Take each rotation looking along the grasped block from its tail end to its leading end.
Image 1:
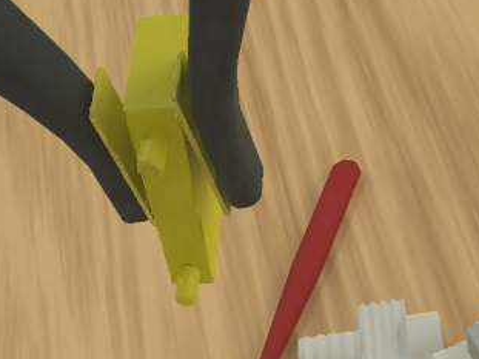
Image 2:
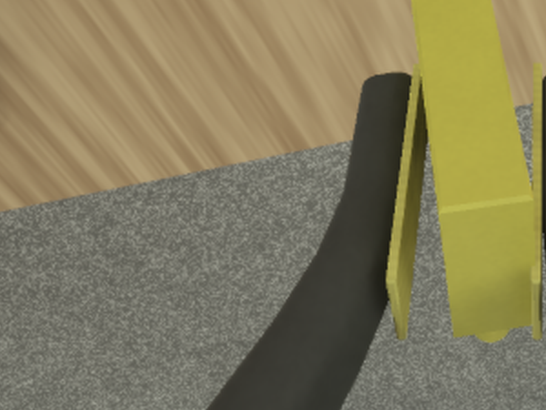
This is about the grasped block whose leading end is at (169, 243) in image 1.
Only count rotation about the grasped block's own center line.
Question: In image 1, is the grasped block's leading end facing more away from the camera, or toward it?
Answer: toward
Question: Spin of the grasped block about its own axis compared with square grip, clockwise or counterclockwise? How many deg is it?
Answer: counterclockwise, 10 deg
